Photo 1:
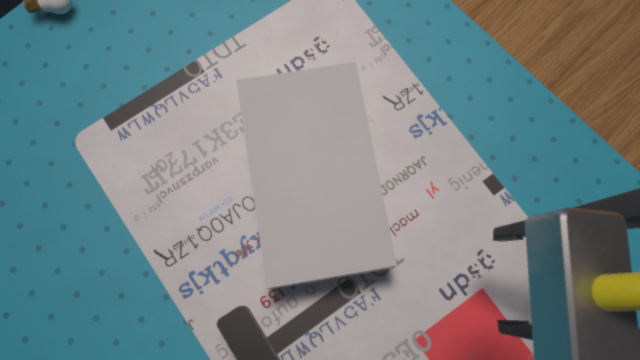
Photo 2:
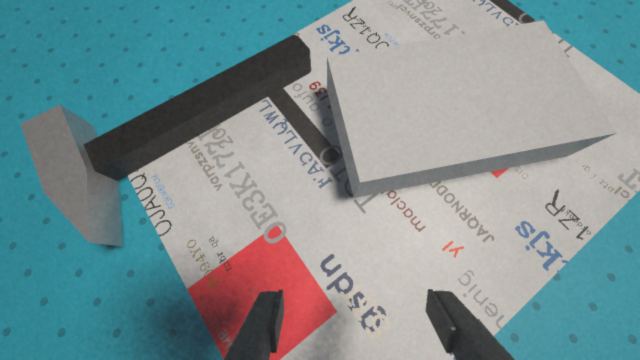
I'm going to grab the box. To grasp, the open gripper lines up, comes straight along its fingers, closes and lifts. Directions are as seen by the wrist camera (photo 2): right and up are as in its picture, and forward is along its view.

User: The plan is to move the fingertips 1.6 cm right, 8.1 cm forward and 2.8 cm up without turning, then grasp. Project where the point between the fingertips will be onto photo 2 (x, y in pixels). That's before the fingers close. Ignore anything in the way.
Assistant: (362, 197)

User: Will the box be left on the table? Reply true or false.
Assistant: true
